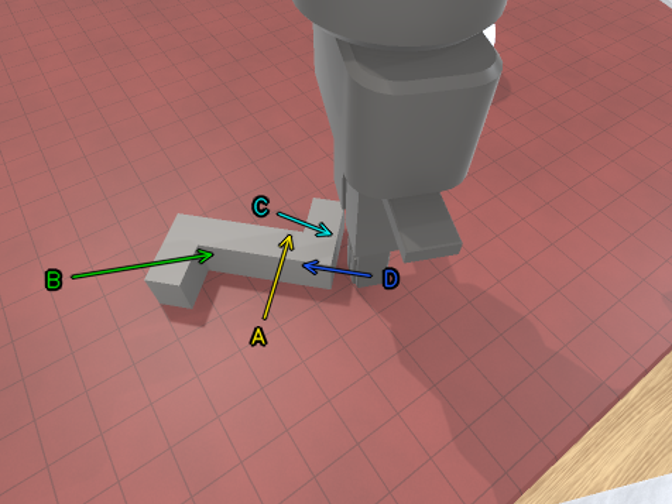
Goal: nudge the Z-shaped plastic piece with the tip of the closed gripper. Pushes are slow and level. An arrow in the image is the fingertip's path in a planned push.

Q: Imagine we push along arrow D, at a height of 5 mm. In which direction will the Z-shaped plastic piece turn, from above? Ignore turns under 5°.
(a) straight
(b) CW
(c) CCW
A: a
